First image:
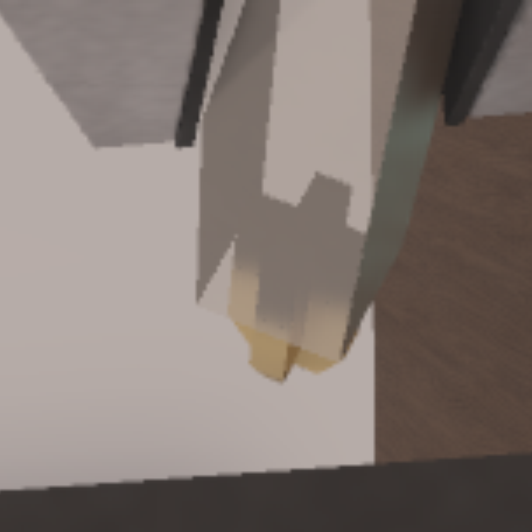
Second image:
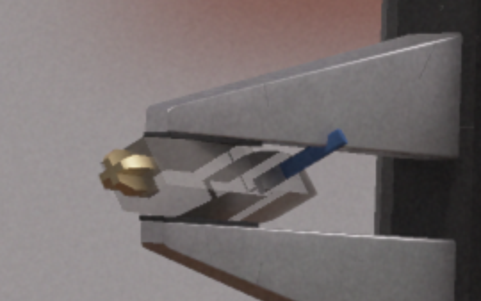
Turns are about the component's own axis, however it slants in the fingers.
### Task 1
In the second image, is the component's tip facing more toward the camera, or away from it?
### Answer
toward
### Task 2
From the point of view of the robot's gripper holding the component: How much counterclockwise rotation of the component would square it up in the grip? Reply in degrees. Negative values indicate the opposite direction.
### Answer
31
